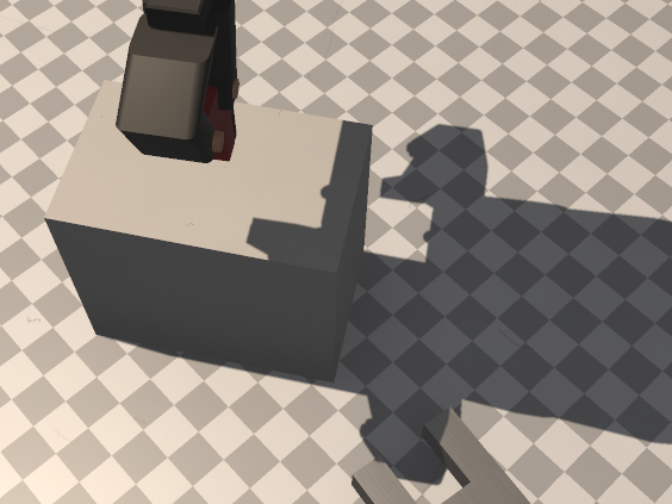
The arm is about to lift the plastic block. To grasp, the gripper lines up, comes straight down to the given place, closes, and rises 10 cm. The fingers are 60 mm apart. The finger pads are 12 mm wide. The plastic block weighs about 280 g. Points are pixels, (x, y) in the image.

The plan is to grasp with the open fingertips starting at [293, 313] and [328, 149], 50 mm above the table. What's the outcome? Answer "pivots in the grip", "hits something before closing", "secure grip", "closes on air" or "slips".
secure grip
